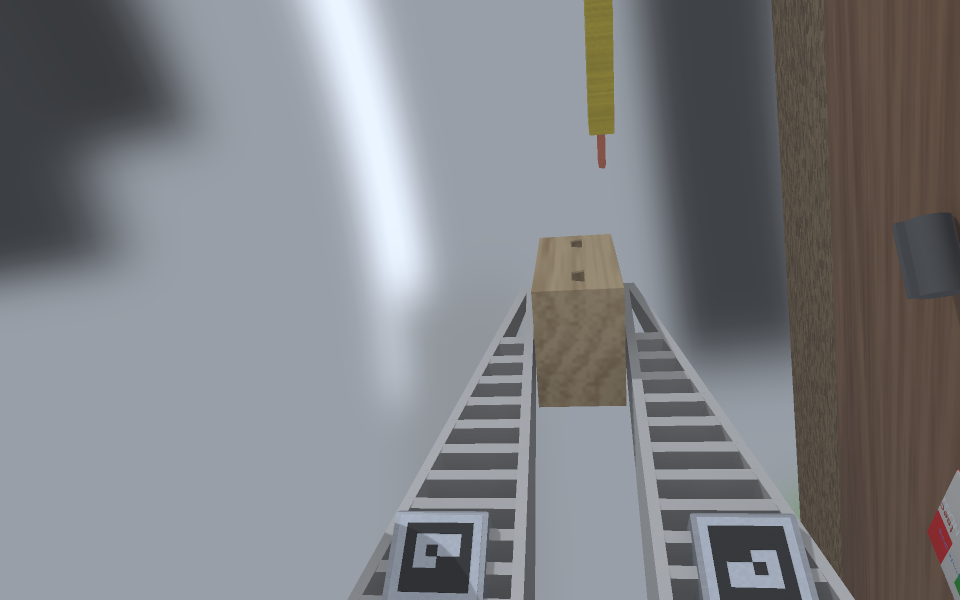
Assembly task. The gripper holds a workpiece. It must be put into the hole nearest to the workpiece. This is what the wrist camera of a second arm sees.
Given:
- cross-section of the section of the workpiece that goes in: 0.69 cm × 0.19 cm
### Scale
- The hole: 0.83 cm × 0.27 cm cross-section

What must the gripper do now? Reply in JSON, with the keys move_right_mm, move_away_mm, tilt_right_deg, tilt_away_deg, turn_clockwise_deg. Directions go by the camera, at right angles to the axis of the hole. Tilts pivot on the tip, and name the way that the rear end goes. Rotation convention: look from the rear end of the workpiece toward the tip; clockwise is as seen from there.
{"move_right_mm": -7.3, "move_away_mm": 0.2, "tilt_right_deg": 0, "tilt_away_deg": 8, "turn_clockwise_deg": -1}
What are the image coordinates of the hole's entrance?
(576,243)
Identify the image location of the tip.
(601,165)
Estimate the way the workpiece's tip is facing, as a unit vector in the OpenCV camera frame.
[0.11, 0.88, 0.46]
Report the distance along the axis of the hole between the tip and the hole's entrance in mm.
20.8 mm
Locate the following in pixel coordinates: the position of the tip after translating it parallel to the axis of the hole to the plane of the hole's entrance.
(603,242)
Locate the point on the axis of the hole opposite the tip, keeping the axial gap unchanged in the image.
(573,167)
